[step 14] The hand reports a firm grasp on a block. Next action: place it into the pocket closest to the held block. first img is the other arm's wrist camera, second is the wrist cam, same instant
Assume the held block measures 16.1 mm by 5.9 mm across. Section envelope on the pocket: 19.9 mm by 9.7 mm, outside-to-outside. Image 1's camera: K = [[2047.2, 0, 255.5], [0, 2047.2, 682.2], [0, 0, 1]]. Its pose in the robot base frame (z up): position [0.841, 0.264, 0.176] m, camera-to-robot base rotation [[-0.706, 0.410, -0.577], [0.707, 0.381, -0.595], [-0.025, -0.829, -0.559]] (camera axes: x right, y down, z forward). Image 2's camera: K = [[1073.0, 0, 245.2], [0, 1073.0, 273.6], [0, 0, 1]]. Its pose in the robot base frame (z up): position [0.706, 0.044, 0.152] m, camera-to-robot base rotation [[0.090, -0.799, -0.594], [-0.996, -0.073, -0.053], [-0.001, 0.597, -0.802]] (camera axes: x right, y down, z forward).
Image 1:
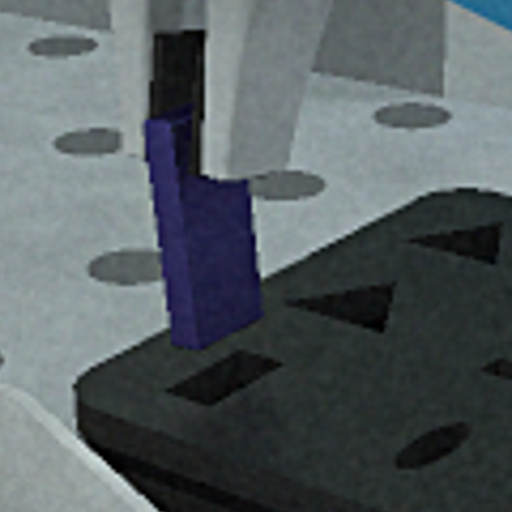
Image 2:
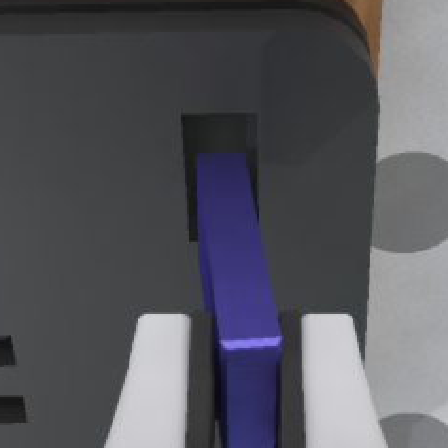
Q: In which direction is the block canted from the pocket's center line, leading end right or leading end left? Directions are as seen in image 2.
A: Left

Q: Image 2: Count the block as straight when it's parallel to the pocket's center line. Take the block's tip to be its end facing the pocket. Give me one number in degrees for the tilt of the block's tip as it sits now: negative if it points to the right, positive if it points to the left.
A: +6°

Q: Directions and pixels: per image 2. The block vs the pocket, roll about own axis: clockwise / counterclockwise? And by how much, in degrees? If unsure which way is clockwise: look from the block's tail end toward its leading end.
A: Clockwise, 1°

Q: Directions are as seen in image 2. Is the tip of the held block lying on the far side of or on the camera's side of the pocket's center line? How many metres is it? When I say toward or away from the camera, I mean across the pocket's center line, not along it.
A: Camera's side, 0.001 m

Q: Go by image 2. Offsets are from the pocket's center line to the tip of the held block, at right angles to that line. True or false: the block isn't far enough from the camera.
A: True
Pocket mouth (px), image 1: (225, 377)
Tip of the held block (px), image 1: (218, 332)
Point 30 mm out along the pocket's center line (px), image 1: (219, 202)
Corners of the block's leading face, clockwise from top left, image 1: (176, 346), (237, 315), (259, 319), (199, 351)
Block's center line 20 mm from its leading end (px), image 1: (204, 212)
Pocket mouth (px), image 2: (221, 180)
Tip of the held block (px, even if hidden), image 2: (220, 206)
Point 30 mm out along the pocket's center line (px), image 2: (216, 322)
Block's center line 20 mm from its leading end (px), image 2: (235, 303)
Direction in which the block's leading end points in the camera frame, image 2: [-0.10, -0.59, 0.80]
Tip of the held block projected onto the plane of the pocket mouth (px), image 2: (221, 172)
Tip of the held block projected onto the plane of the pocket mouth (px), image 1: (220, 380)
